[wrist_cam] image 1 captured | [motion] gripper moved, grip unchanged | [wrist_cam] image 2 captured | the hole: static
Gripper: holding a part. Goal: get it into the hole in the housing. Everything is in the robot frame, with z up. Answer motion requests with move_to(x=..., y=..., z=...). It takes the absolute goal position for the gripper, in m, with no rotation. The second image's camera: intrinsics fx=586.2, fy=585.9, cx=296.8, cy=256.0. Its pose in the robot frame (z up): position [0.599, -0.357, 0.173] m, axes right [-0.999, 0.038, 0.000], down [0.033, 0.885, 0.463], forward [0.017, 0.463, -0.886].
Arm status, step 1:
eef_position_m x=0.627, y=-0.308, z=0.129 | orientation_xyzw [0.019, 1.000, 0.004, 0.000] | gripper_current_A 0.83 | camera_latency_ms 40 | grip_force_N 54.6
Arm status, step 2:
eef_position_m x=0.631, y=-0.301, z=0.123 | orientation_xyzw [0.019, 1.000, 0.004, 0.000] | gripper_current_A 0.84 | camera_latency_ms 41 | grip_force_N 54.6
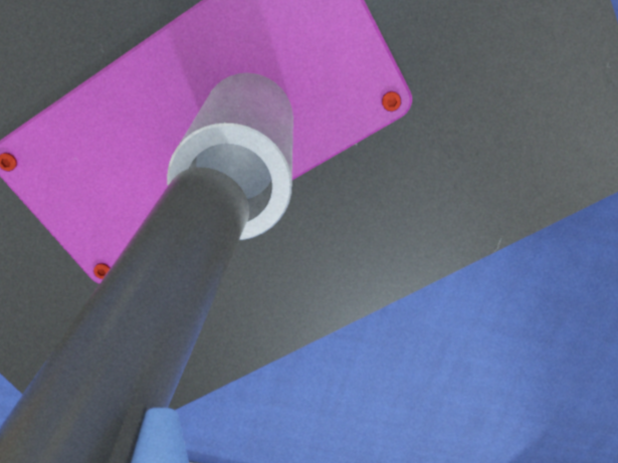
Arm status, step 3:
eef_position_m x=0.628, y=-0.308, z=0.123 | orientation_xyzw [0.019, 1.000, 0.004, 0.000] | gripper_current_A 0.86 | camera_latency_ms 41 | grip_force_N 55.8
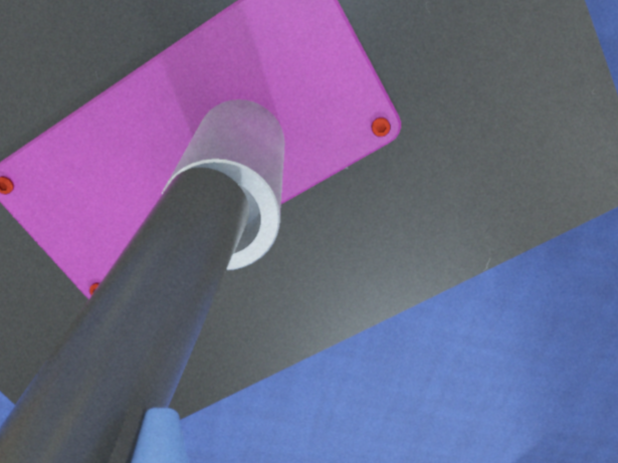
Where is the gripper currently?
x=0.628, y=-0.308, z=0.123
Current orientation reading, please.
[0.019, 1.000, 0.004, 0.000]
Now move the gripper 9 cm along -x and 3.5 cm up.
move_to(x=0.538, y=-0.308, z=0.158)
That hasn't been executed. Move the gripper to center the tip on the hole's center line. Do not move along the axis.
move_to(x=0.627, y=-0.304, z=0.123)
